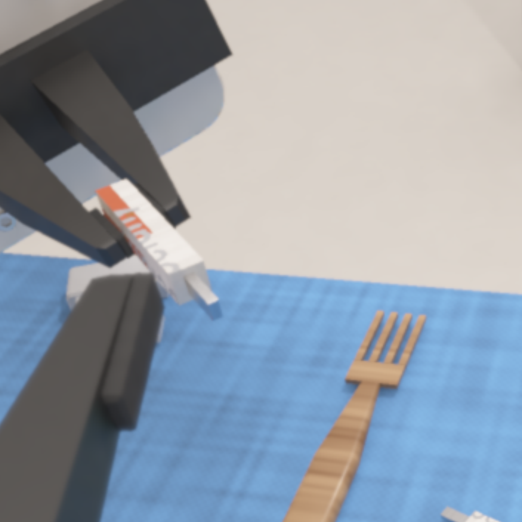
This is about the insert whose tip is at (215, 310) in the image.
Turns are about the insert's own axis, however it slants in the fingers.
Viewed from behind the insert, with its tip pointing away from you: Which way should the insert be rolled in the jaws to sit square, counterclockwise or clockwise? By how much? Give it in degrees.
12 degrees clockwise
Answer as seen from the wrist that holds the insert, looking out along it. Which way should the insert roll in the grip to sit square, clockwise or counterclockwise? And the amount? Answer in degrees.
12 degrees clockwise
